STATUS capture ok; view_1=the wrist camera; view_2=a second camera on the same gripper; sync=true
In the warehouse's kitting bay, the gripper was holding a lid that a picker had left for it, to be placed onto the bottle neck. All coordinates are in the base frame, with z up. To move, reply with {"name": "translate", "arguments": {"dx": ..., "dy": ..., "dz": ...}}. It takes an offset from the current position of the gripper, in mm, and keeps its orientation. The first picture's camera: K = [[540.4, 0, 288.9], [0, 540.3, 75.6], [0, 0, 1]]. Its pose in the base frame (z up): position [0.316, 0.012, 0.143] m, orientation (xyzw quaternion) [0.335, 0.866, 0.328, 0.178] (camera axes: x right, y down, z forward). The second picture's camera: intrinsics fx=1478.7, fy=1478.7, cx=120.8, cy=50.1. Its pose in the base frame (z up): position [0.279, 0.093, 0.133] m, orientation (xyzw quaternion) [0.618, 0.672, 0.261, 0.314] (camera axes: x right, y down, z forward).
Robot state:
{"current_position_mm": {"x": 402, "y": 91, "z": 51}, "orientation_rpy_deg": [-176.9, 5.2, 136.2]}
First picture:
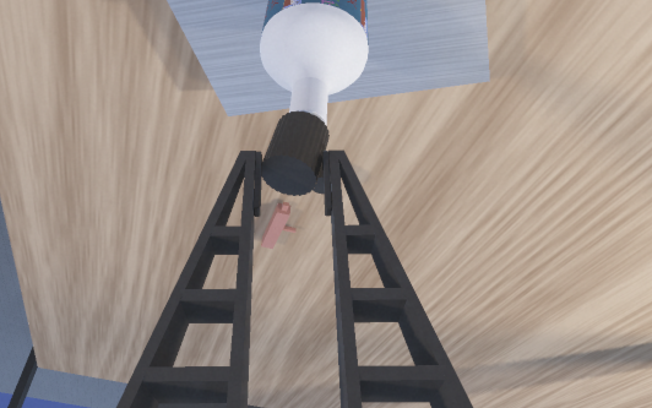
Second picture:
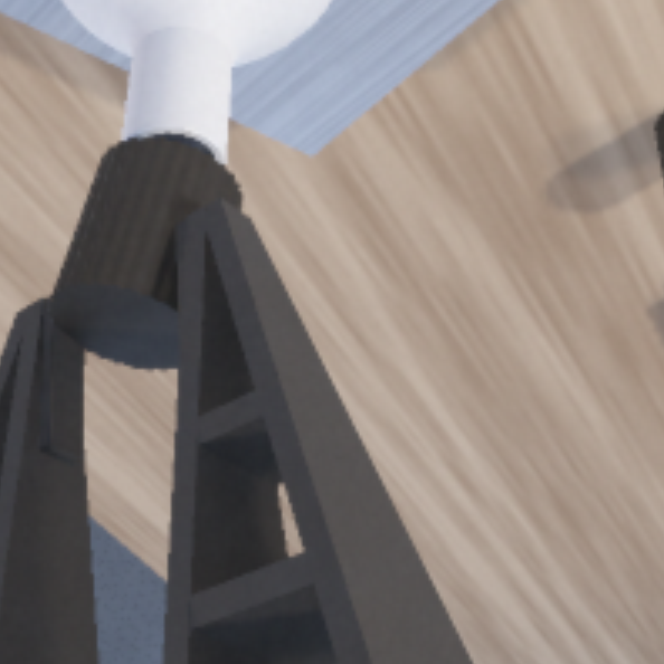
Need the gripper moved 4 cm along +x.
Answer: {"name": "translate", "arguments": {"dx": 40, "dy": 0, "dz": 0}}

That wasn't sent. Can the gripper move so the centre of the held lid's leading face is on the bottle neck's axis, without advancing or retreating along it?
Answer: {"name": "translate", "arguments": {"dx": -1, "dy": 0, "dz": 0}}
